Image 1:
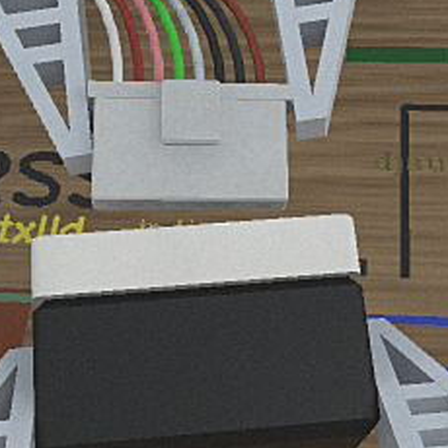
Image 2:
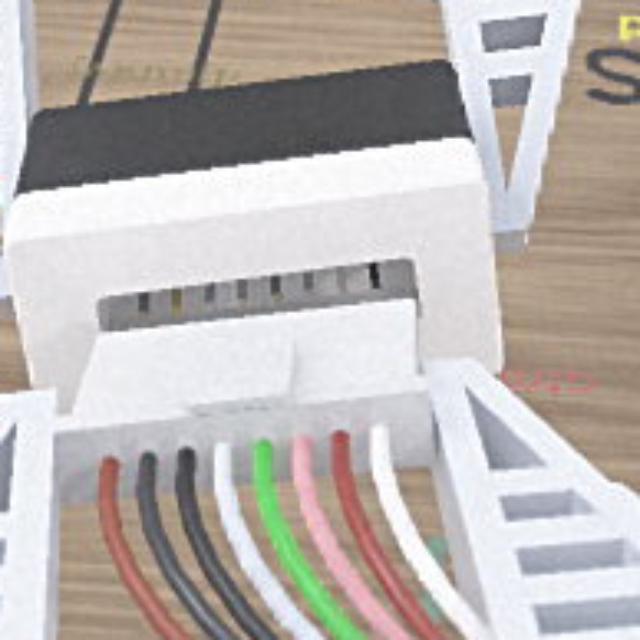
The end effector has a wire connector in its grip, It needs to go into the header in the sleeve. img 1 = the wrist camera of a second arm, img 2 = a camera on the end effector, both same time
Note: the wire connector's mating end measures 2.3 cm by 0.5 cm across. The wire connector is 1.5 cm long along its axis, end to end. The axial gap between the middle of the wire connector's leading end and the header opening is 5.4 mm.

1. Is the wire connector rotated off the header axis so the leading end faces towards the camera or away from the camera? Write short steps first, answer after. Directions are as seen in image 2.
If it were straight, the wire connector would be seen about 31° from end-on
It's seen about 27° from end-on
Its tail end leans 31 - 27 = 4° towards the camera, so its leading end points away from the camera
So: away
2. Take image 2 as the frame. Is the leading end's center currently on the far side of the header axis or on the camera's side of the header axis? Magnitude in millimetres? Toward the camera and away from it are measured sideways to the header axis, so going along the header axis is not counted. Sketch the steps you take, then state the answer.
Image 2: leading end at [260, 345], header at [260, 310]
Image 1: leading end at [190, 205], header at [193, 249]
Let g be the gap along the axis, d the offset away from image 2's camera, and s the offset to the right in image 2
s ≈ 0.0 mm
In image 2 it looks 2.5 mm out along the axis: 0.5 g + 0.87 d = 2.5
In image 1 it looks 5.1 mm out along the axis: 0.95 g - 0.31 d - 0.02 s = 5.1
Solving: g = 5.3 mm, d = -0.2 mm
So: camera's side, 0.2 mm
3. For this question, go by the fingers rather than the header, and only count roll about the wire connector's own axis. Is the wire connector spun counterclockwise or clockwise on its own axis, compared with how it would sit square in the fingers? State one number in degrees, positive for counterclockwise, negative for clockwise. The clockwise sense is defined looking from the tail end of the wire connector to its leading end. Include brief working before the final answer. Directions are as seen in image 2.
Across its leading end, its midline runs from [102, 363] to [419, 327]
Square in the fingers, that would run from [100, 347] to [421, 343]
So it's rolled about 6° counterclockwise
So: 6
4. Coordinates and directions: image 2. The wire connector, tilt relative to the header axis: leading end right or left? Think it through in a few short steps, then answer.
Leading end at [260, 345]
10 mm back along its center line: [249, 413]
If it were straight, that would be at [262, 423]
The difference has a component of 12.8 px left
At about 15.03 px/mm, that's 12.8 / 15.03 = 0.9 mm
Its tail end leans asin(0.9 / 10) = 5° that way, so its leading end points right
So: right
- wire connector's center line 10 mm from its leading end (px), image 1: [190, 126]
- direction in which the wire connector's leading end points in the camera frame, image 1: [0.02, 0.95, -0.32]
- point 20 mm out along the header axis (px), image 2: [264, 465]
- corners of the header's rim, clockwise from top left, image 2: [94, 298], [414, 256], [422, 322], [107, 363]
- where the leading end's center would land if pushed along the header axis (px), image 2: [259, 308]
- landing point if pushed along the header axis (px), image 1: [193, 248]
